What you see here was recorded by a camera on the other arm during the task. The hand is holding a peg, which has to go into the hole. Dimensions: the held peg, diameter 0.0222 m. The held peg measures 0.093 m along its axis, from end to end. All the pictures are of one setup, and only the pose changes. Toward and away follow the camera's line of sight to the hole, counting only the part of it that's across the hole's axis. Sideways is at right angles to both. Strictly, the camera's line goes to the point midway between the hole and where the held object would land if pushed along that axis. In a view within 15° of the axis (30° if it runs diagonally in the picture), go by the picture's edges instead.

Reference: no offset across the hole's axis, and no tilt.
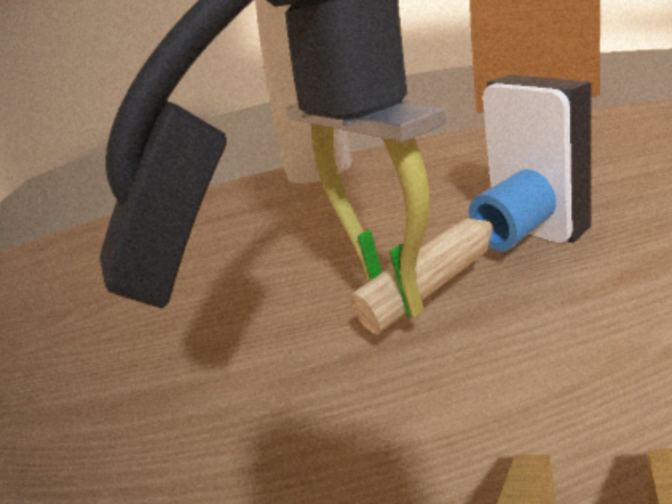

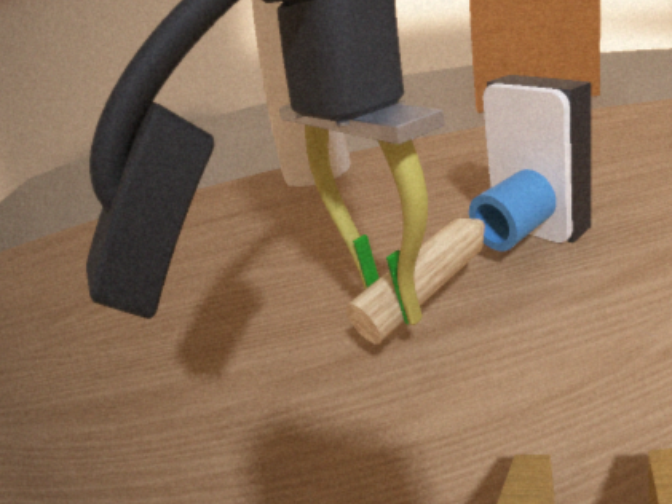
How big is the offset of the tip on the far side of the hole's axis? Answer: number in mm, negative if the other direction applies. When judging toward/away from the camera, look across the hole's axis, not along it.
-2.3
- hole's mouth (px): (491, 223)

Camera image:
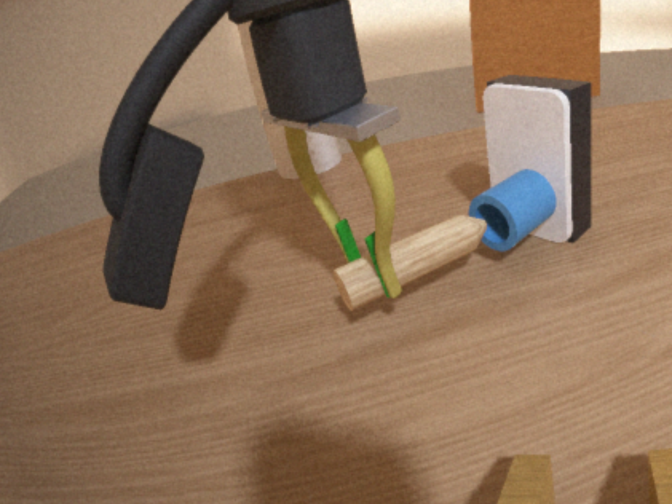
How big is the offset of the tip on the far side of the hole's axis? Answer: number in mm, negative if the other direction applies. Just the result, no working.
5.7
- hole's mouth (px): (491, 223)

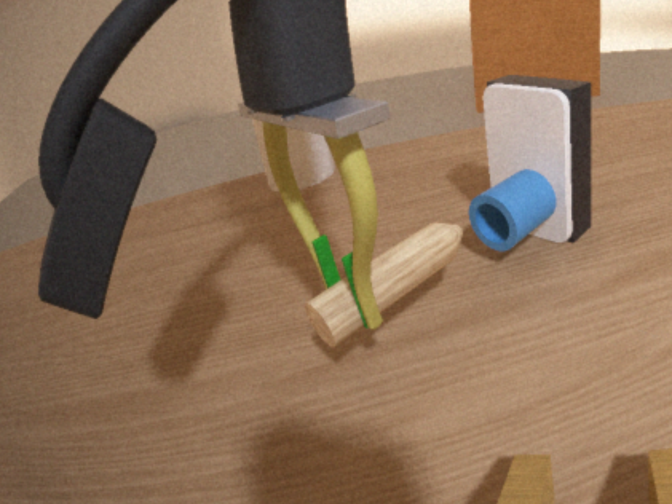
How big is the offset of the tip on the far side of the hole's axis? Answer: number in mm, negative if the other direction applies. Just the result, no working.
-4.2
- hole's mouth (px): (491, 223)
